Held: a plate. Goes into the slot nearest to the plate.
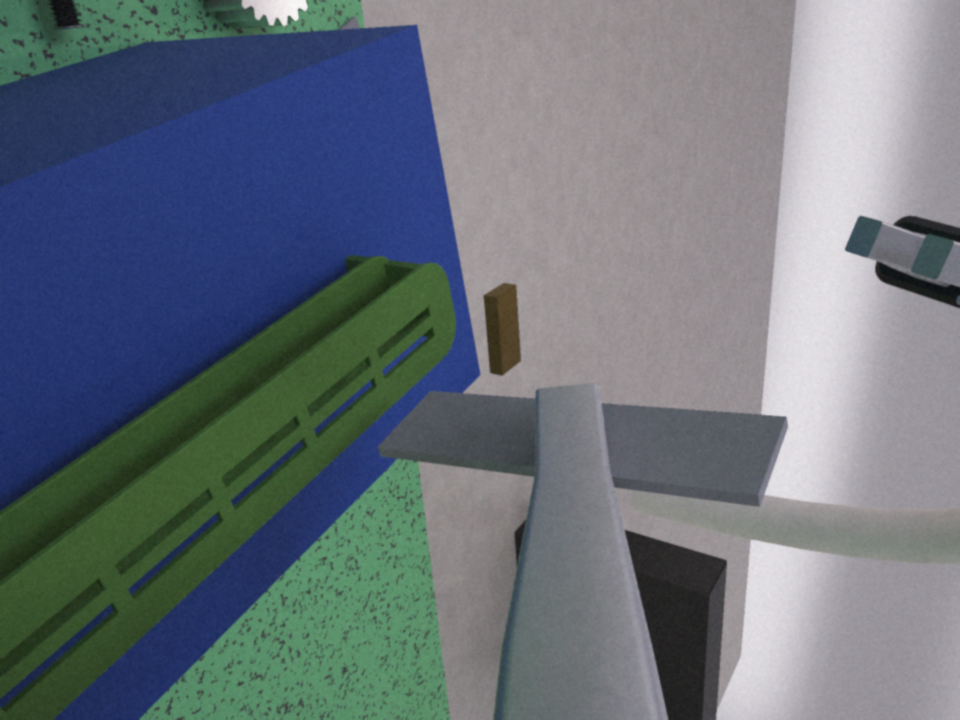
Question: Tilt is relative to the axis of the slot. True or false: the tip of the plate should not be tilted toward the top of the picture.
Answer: False
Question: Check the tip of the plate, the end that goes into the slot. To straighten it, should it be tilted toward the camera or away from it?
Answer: Toward the camera
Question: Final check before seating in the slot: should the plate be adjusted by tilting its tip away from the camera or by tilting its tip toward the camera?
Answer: It should be adjusted by tilting its tip 3° toward the camera.
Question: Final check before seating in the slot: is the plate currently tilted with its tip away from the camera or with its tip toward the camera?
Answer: It is tilted with its tip 3° away from the camera.
